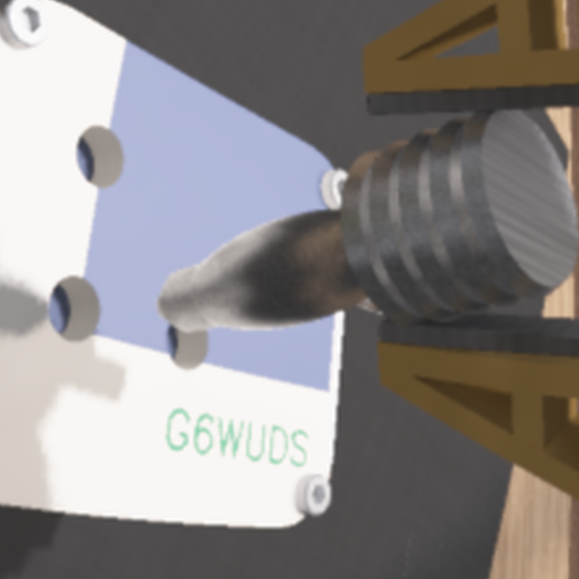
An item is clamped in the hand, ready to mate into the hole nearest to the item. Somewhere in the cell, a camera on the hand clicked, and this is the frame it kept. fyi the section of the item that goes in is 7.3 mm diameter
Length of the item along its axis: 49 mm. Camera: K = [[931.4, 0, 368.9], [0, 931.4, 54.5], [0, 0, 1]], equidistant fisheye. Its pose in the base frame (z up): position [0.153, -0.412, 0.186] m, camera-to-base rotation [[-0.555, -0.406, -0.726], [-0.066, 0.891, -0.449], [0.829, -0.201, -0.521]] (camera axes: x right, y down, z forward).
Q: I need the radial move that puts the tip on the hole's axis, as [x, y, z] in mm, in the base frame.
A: [4.0, 0.9, 0.0]
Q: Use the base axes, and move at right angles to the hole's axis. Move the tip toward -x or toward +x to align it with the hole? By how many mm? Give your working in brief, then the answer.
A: Move toward the bottom of the picture ≈ -0.1 mm, along [-0.25, 0.97, 0.00]
Move further from the camera ≈ -4.1 mm, along [-0.97, -0.25, 0.00]
x: -0.1 × -0.25 + -4.1 × -0.97 = 4.0 mm
Answer: +x, 4.0 mm
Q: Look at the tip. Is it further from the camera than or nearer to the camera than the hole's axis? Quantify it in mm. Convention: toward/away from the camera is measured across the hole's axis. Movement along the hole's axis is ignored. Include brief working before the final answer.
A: Tip at (167, 306), hole at (74, 308)
Gap along the axis ≈ 12.2 mm
Pushed straight in, it lands at (99, 308)
Its miss has a component of 25.2 px further from the camera
Scale that way ≈ 6.19 px/mm
Offset = 25.2 / 6.19 = 4.1 mm
Answer: further, 4.1 mm
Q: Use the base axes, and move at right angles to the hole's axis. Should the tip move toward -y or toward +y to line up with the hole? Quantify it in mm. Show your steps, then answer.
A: Move toward the bottom of the picture ≈ -0.1 mm, along [-0.25, 0.97, 0.00]
Move further from the camera ≈ -4.1 mm, along [-0.97, -0.25, 0.00]
y: -0.1 × 0.97 + -4.1 × -0.25 = 0.9 mm
Answer: +y, 0.9 mm
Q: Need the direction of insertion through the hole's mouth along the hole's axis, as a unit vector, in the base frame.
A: [0.00, 0.00, -1.00]
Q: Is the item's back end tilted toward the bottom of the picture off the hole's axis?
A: no
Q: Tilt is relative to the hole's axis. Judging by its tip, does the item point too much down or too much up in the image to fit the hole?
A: down
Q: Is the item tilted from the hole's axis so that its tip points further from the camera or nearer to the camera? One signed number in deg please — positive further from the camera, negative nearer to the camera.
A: 4
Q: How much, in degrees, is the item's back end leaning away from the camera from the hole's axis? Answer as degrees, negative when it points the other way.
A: -4
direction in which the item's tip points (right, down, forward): [-0.77, 0.35, 0.54]
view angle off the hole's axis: 38°
